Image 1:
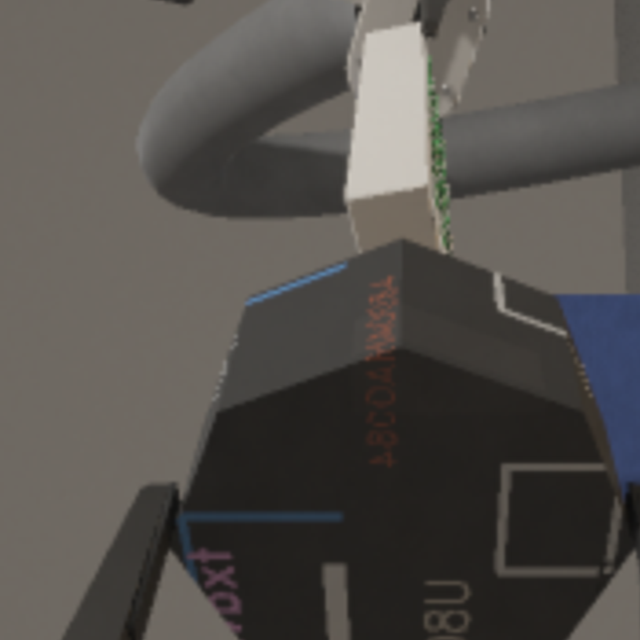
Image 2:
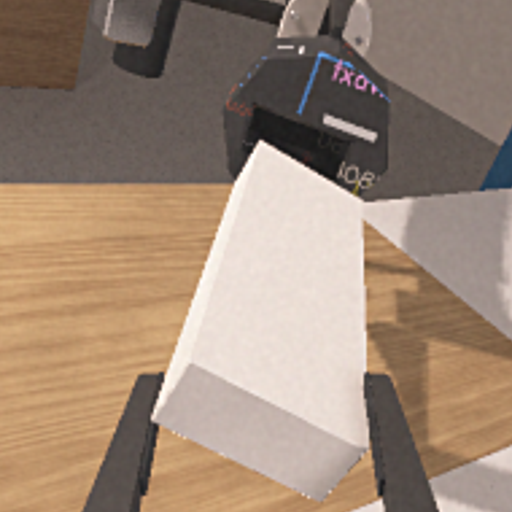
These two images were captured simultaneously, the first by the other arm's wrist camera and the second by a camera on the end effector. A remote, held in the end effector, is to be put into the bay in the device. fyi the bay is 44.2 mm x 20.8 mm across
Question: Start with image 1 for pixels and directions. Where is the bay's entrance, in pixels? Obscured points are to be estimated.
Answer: [430, 405]

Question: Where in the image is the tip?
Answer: [404, 274]

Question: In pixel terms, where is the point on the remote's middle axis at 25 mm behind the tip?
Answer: [404, 229]

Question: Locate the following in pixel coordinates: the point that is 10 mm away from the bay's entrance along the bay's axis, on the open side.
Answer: [430, 376]

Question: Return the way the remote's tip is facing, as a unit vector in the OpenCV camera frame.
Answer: [0.01, 0.60, -0.80]

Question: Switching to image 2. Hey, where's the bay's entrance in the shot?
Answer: [294, 147]

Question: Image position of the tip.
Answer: [298, 191]

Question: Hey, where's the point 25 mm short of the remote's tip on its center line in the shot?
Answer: [293, 219]

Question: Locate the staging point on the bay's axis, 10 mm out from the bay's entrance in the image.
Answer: [293, 155]

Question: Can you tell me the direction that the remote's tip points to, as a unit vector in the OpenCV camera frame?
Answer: [0.08, -0.54, 0.84]

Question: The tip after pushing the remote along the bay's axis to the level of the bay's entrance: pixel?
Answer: [307, 139]

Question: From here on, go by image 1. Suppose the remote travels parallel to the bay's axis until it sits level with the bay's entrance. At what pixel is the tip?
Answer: [401, 421]

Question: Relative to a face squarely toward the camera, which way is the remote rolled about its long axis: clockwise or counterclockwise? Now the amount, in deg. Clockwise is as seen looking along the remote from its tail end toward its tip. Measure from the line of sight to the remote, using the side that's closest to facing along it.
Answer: 11.9 deg clockwise

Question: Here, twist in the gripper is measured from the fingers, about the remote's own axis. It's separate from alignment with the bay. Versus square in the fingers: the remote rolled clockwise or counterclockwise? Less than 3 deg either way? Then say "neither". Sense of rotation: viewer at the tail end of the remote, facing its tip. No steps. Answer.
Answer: Clockwise

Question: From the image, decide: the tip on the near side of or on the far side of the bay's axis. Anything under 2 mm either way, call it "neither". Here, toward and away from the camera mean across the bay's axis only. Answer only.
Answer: Far side

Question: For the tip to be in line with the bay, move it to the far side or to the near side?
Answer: Near side

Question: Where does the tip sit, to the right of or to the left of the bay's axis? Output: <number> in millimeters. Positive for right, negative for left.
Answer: -5.7

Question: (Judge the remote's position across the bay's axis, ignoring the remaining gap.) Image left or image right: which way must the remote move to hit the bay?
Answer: Image right

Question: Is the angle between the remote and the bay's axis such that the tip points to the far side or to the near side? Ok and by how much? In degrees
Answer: 0.3 deg to the near side

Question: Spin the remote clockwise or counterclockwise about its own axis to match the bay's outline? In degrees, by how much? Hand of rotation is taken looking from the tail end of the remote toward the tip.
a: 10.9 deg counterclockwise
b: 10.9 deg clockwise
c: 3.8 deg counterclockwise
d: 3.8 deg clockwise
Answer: a
